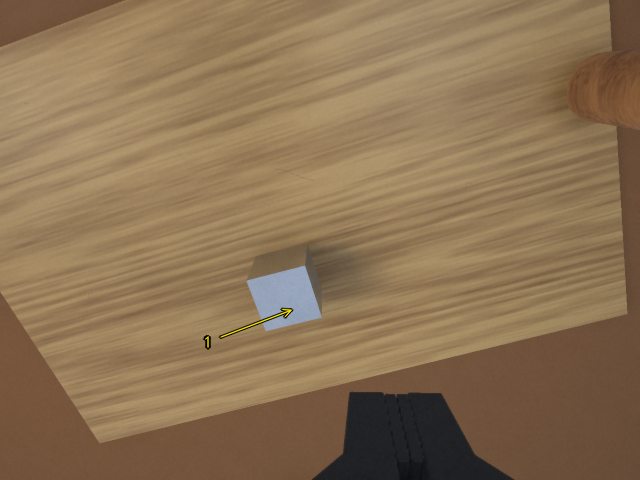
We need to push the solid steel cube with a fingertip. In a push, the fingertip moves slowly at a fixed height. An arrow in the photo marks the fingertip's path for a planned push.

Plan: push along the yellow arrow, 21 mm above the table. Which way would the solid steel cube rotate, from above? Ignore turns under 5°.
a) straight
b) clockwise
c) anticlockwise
c
